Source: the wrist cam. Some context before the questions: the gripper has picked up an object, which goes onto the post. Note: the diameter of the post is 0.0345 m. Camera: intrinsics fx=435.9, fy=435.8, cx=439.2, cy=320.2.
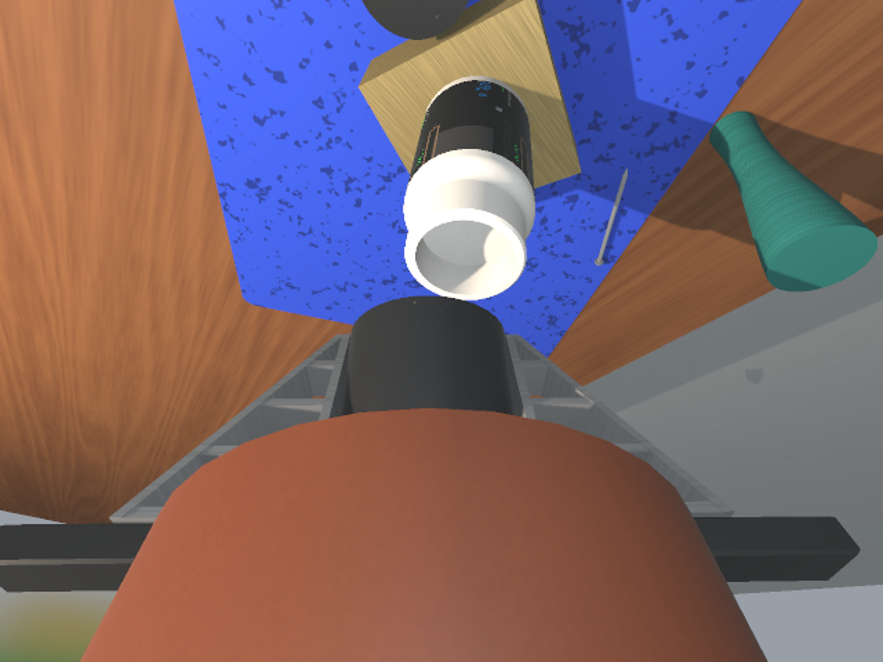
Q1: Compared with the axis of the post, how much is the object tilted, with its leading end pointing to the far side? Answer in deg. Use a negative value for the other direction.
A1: -6

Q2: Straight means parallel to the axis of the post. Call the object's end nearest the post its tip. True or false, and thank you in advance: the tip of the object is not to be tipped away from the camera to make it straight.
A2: False

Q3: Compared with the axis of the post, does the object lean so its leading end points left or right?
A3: left

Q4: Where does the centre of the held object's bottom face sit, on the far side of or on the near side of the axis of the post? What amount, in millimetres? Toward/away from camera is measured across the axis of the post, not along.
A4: 2.6 mm to the far side
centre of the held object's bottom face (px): (428, 340)
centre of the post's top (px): (464, 260)
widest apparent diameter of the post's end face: 117 px
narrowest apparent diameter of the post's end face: 87 px
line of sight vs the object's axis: 59°
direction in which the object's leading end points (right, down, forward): [-0.01, -0.84, 0.55]
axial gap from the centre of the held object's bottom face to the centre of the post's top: 27.2 mm
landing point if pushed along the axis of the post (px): (438, 264)
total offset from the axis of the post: 7.7 mm
